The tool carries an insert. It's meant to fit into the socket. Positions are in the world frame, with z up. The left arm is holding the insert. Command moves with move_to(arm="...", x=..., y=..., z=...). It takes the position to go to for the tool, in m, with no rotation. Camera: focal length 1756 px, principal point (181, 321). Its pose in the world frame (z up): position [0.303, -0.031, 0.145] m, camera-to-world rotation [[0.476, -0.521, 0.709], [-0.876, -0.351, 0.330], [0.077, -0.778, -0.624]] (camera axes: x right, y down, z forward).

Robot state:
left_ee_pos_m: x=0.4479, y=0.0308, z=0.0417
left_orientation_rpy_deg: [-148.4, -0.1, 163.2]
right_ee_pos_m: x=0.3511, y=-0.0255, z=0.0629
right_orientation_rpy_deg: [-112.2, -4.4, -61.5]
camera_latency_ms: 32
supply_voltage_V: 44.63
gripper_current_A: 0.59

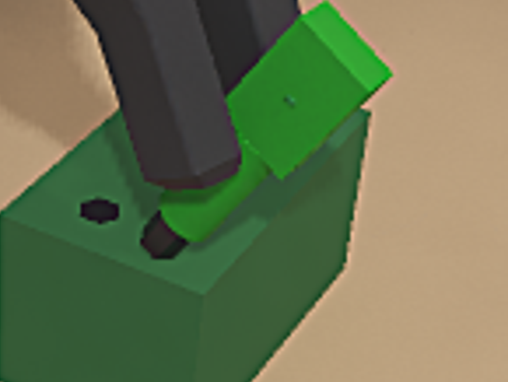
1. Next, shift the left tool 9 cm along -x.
move_to(arm="left", x=0.3579, y=0.0308, z=0.0417)
